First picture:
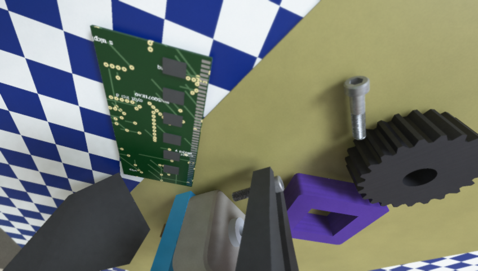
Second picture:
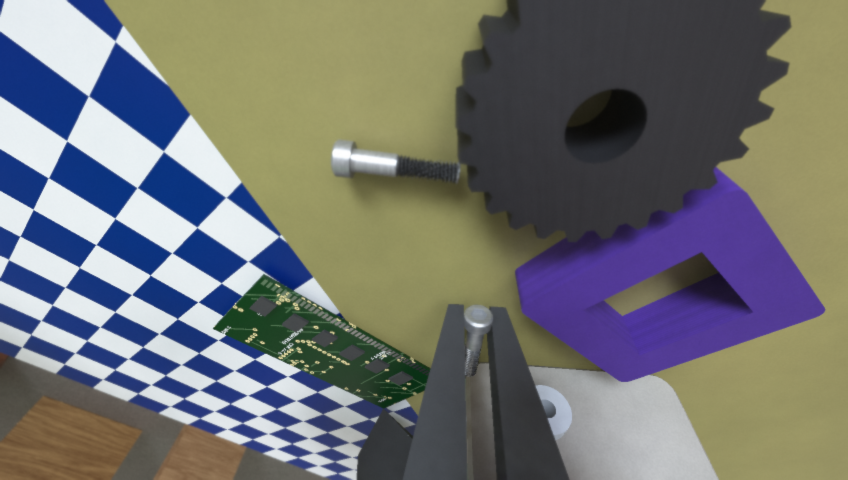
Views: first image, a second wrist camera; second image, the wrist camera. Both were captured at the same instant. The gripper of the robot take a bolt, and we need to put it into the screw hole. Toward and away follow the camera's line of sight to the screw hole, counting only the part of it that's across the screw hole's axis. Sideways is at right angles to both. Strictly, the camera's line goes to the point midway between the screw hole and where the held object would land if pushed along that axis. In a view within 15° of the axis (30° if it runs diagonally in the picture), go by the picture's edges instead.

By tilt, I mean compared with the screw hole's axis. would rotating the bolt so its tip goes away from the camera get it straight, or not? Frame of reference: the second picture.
yes
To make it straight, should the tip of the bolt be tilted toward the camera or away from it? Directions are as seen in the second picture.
The tip should be tilted 3° away from the camera.
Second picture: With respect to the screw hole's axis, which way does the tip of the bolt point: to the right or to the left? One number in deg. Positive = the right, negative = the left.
1
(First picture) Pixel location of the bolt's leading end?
[234, 197]
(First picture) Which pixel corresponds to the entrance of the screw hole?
[241, 231]
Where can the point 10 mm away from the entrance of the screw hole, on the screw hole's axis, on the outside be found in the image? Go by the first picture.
[254, 228]
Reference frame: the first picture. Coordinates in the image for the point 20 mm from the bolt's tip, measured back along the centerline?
[263, 188]
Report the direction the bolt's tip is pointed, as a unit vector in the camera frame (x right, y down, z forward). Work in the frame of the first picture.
[-0.88, 0.36, 0.30]
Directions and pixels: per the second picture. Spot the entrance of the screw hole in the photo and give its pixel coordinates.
[546, 408]
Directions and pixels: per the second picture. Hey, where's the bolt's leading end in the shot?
[468, 370]
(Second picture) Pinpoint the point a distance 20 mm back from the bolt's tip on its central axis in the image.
[474, 336]
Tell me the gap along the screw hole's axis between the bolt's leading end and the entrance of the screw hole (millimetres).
10
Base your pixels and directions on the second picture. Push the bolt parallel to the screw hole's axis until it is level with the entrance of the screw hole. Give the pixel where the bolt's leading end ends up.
[466, 383]
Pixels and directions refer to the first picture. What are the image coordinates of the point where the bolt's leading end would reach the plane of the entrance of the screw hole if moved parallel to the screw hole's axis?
[220, 200]
